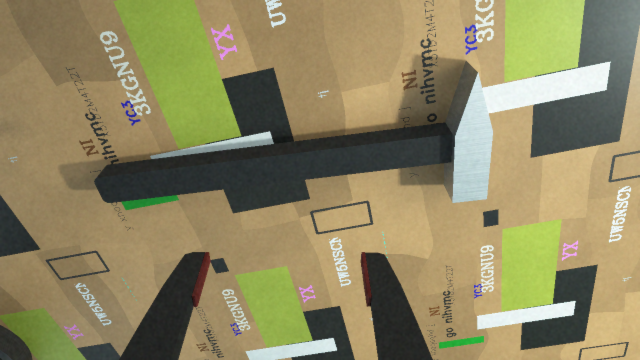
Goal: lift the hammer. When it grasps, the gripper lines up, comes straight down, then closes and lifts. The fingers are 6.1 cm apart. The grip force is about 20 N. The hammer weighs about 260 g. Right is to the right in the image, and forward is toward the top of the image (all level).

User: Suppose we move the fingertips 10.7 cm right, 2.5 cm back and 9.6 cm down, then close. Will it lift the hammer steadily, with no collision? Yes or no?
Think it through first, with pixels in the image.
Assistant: Open fingertips: (417, 179) and (513, 180)
Their height above the table: 1.1 cm
Way in: clear.
The fingers overlap it by 1.0 cm from their tips.
Width at the pads: 2.1 cm
Once gripped, the pads press on it about 10° from head-on.
Weight: about 260 g
Center of mass: (437, 148), 3.0 cm horizontally from the middle of where it's gripped
The pads can hold that.
Answer: Yes

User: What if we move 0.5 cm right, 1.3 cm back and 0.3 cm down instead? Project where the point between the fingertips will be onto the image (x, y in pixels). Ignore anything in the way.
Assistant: (299, 274)

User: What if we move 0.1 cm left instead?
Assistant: (283, 256)
